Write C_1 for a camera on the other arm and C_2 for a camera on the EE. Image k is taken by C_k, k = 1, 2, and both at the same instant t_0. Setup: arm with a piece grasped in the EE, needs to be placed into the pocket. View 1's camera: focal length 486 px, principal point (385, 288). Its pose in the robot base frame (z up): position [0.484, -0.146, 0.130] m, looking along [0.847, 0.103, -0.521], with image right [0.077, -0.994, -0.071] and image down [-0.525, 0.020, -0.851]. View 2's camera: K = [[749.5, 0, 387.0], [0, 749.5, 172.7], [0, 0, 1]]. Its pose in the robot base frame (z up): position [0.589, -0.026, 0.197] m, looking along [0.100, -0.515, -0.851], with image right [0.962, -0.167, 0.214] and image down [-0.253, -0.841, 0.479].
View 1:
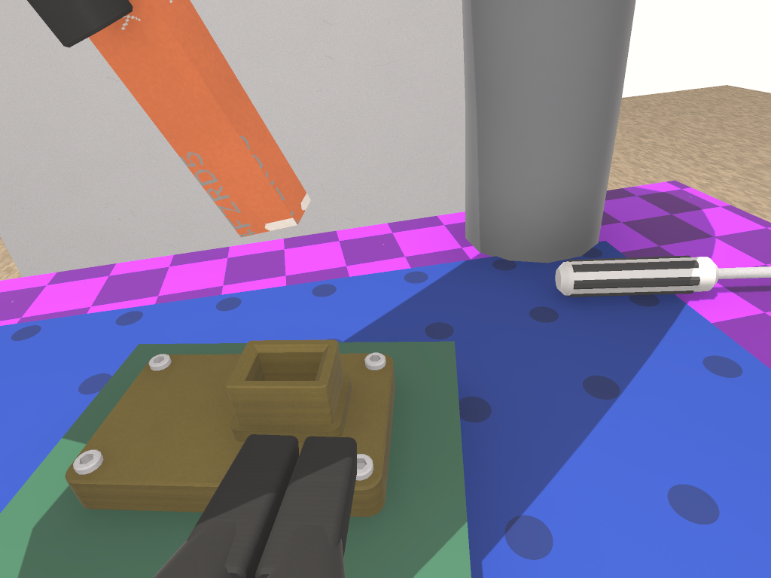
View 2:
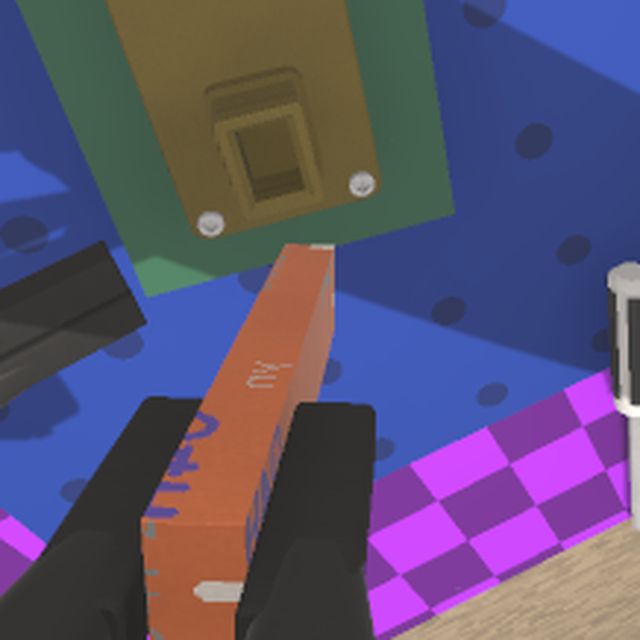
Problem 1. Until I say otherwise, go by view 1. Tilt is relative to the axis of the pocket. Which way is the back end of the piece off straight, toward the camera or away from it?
Toward the camera, by 4°.
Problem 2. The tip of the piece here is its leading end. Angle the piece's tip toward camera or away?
toward
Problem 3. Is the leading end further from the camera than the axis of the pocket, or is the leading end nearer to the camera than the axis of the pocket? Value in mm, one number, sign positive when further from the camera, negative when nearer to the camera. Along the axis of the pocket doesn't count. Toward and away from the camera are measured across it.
0.8
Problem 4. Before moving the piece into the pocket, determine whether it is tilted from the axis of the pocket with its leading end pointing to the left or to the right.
right
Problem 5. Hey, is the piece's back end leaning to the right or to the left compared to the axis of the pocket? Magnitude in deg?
21° left
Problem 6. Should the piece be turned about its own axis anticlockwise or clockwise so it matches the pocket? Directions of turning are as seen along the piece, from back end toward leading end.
anticlockwise
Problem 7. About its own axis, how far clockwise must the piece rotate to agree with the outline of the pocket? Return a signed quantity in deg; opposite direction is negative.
-12
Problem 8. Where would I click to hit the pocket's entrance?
(284, 361)
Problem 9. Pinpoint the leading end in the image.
(276, 219)
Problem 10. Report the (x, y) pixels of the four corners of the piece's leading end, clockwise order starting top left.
(256, 213), (311, 200), (297, 225), (241, 237)
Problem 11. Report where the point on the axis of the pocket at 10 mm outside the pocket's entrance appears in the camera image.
(277, 331)
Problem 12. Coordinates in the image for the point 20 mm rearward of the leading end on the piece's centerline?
(223, 141)
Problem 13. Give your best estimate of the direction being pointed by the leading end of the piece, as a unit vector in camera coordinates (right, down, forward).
[0.39, 0.69, 0.62]
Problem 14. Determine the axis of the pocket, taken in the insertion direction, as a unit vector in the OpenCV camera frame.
[0.07, 0.85, 0.52]
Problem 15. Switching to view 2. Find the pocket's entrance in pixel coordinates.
(271, 165)
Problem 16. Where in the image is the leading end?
(310, 285)
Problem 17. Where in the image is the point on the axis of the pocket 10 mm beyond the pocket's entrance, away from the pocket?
(275, 187)
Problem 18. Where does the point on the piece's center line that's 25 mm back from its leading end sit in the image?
(287, 349)
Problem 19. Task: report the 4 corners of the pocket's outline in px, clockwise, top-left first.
(234, 135), (287, 122), (306, 193), (256, 206)
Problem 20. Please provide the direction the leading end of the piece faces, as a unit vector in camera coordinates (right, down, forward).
[0.04, -0.23, 0.97]
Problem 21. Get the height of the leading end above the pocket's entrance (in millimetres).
39.4
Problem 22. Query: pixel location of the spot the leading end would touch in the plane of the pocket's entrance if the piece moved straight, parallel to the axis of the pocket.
(288, 179)
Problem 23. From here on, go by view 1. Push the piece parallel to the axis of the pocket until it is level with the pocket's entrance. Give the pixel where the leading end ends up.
(303, 354)
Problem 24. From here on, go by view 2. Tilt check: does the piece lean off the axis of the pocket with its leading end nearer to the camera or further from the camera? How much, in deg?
18° further
